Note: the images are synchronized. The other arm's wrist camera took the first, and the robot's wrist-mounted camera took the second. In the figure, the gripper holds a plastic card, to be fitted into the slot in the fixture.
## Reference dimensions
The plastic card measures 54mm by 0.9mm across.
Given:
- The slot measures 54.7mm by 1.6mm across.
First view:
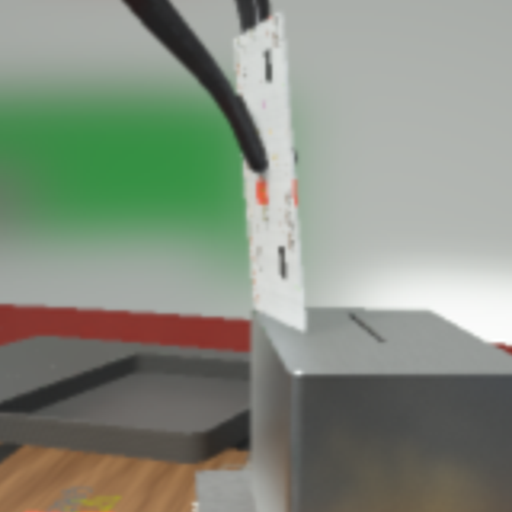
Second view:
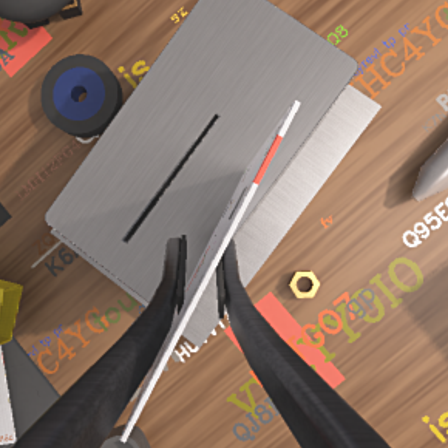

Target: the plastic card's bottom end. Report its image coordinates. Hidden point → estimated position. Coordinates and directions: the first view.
[278, 319]
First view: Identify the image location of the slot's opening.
[365, 326]
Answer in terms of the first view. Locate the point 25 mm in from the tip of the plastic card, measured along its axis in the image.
[271, 234]
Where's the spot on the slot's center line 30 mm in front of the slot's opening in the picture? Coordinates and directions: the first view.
[368, 222]
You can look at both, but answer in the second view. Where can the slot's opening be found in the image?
[170, 178]
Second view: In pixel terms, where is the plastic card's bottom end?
[211, 239]
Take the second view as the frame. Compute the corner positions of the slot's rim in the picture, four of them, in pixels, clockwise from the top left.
[214, 115], [217, 117], [127, 240], [124, 238]
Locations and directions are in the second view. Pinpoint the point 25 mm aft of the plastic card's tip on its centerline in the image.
[210, 244]
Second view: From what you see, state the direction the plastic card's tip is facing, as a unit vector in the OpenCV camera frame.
[0.03, -0.04, 1.00]
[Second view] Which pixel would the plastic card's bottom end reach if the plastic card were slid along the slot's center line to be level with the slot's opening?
[211, 239]
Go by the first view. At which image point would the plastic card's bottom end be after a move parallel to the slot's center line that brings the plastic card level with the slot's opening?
[278, 321]
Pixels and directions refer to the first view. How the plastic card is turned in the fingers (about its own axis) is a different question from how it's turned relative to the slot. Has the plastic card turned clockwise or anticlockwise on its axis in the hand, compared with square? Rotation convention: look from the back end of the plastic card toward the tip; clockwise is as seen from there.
clockwise
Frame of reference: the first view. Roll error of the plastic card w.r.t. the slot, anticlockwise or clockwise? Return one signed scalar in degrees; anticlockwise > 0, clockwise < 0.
9
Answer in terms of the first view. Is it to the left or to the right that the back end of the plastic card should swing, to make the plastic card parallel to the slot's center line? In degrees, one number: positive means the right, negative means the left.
5
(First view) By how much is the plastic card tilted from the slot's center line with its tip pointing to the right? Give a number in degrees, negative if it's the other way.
5
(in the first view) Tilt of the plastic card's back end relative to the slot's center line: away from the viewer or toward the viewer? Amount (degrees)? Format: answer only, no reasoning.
1° toward
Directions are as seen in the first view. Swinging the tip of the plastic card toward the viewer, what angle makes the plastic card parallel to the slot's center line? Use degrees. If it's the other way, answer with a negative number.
1
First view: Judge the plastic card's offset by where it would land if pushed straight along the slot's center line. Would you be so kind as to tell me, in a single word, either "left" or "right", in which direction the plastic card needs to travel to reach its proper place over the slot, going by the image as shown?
right
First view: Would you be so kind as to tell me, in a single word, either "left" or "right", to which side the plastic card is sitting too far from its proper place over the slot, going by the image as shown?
left
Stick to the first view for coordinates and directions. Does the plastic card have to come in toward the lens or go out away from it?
in
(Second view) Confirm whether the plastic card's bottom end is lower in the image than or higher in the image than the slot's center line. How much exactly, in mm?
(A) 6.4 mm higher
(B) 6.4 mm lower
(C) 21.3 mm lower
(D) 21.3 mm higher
C
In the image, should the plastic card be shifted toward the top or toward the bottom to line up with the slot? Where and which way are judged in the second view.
Toward the top
